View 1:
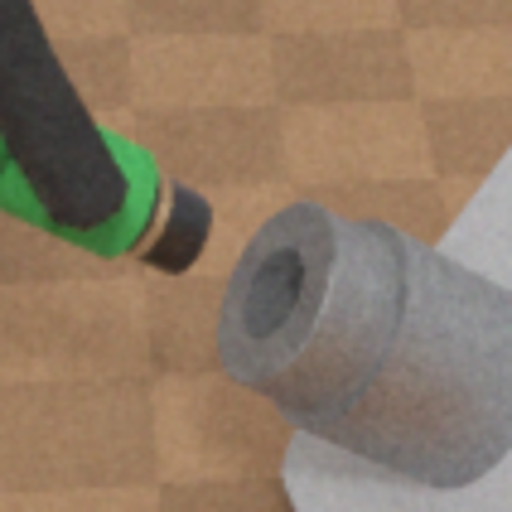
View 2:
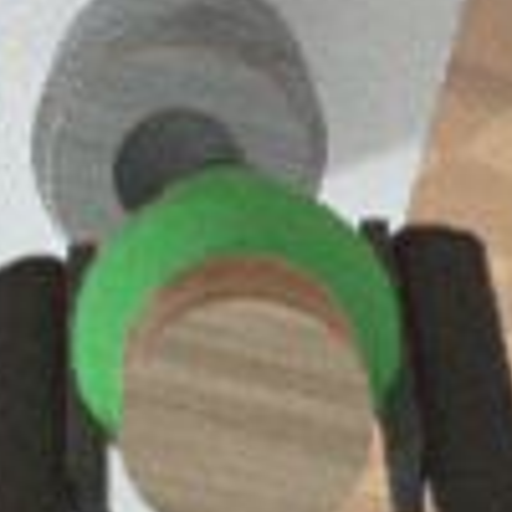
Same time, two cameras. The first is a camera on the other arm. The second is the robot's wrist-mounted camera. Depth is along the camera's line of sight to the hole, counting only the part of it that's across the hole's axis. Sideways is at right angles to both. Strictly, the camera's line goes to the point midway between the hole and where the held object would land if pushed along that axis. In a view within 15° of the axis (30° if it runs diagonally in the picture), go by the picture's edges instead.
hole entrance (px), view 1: (273, 293)
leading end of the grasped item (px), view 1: (187, 236)
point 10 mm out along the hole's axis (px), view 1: (207, 260)
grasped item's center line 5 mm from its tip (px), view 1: (153, 218)
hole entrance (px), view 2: (179, 173)
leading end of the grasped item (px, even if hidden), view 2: (223, 219)
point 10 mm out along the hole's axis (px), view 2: (179, 201)
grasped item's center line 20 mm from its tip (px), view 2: (230, 289)
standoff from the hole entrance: 11.9 mm
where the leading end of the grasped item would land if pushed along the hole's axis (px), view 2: (220, 184)
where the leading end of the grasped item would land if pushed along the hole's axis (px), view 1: (265, 275)

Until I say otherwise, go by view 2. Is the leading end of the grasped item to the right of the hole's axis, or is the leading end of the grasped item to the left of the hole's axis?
right

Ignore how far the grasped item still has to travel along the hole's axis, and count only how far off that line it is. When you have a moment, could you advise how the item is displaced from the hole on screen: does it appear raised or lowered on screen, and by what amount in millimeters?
Lowered, 1.1 mm

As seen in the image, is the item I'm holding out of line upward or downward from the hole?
downward

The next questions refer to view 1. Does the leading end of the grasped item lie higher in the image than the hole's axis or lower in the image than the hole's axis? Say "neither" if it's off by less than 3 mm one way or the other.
neither

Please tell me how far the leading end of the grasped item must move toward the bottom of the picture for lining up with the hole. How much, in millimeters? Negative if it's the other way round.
1.6
